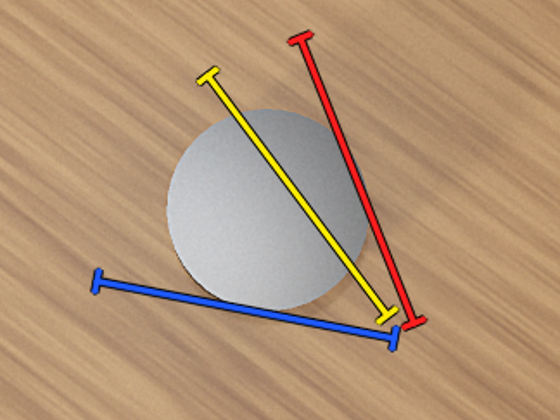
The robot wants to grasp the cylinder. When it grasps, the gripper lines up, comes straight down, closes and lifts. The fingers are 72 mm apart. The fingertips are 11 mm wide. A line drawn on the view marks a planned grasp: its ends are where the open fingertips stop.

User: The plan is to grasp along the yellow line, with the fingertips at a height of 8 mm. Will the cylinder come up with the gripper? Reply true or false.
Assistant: true
